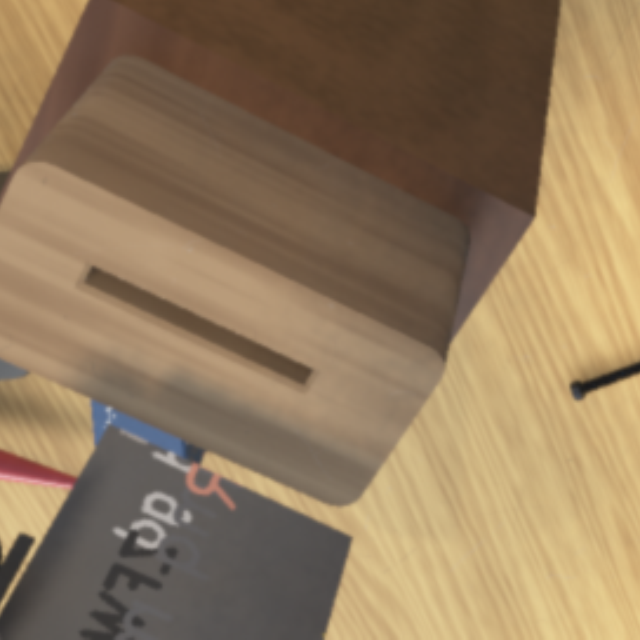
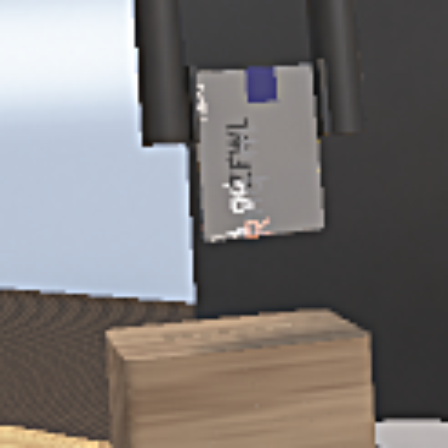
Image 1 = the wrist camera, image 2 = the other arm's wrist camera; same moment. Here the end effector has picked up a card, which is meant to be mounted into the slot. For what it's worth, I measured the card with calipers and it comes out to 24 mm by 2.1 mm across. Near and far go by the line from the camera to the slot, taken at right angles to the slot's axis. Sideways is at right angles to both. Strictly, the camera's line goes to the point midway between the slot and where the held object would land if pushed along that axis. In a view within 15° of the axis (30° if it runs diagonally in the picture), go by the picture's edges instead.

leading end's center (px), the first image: [229, 487]
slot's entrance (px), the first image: [198, 330]
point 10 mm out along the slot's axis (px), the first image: [166, 394]
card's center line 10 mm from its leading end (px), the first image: [193, 572]
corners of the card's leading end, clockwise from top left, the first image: [110, 421], [353, 535], [343, 550], [101, 437]
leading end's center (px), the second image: [264, 234]
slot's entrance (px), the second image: [227, 331]
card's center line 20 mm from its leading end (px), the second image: [256, 130]
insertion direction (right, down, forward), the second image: [0.05, 1.00, -0.01]
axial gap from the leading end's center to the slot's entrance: 17.6 mm
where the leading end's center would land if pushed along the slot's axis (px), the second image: [269, 326]
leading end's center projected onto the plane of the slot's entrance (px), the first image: [277, 363]
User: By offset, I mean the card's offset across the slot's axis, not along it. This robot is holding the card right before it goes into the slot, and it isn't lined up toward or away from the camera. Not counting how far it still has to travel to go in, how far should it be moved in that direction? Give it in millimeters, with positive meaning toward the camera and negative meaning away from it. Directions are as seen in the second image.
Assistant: +2.8 mm
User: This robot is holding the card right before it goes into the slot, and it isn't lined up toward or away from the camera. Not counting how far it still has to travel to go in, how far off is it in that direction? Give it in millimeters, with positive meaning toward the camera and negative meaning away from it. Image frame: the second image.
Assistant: -2.8 mm
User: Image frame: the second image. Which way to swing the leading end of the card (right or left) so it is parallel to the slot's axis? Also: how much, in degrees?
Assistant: 1° left
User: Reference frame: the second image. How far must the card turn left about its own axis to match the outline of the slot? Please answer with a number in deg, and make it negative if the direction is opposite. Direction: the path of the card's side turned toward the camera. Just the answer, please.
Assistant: 0
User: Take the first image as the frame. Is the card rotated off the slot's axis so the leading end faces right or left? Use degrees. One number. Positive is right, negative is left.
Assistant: 1
